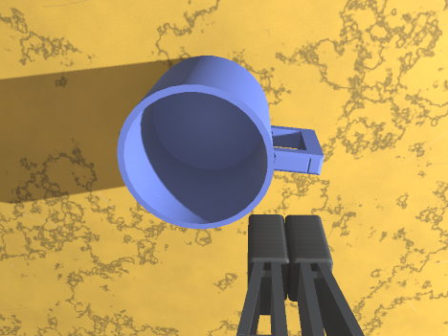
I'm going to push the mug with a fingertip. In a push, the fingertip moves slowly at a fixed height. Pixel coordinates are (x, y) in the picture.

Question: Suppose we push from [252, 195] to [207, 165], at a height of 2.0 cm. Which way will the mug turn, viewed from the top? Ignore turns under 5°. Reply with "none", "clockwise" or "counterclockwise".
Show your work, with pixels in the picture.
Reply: In the picture, it goes mostly left.
The center of mass is at [213, 134]. Projected to the push's height, it's at [215, 128].
The push's line passes below the center of mass.
Pushing left, below the center of mass, turns it clockwise.
Answer: clockwise
